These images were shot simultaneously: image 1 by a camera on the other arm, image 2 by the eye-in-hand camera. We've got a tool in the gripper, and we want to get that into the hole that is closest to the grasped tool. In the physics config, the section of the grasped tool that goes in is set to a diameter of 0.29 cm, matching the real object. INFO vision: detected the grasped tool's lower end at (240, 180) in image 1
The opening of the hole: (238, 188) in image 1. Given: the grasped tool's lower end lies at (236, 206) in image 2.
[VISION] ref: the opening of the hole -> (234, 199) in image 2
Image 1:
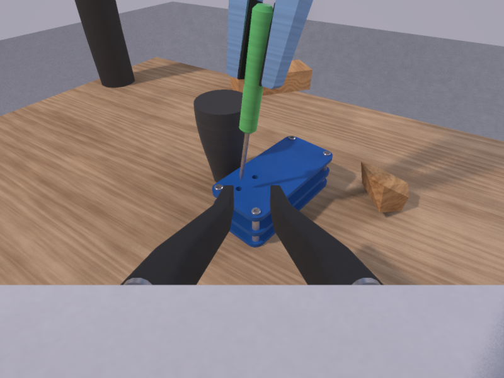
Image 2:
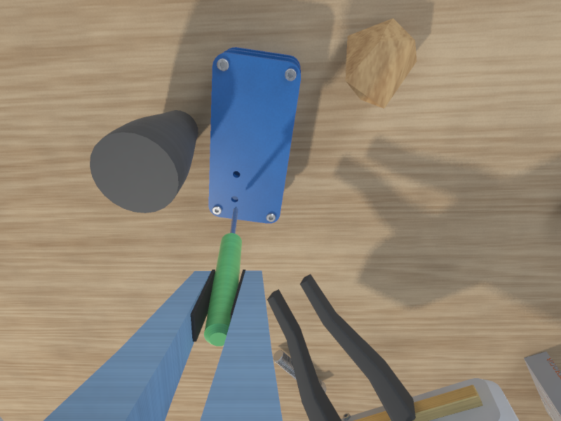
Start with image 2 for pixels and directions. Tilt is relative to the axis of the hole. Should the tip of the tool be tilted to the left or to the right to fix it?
The tip should be tilted to the right.
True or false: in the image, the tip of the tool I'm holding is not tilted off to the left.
False
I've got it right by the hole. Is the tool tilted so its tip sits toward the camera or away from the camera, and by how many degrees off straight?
Tip away from the camera, 5.8°
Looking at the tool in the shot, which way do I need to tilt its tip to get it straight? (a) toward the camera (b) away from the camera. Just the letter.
a
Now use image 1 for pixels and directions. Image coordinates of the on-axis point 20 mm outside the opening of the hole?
(237, 165)
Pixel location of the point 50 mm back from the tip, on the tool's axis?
(250, 111)
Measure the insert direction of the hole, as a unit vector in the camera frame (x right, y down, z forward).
[0.00, 0.74, 0.67]
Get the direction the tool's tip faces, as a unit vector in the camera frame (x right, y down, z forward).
[-0.13, 0.74, 0.66]
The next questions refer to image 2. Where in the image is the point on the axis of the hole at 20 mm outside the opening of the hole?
(229, 216)
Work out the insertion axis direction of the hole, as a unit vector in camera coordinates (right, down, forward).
[0.04, -0.51, 0.86]
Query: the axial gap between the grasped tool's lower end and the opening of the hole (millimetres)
8.5 mm
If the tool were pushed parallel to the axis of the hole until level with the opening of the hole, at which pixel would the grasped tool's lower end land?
(238, 199)
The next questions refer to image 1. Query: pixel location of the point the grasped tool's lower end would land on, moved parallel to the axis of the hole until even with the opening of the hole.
(241, 190)
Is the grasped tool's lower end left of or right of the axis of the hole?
right
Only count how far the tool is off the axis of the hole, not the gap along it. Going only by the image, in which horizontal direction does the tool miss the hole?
Rightward
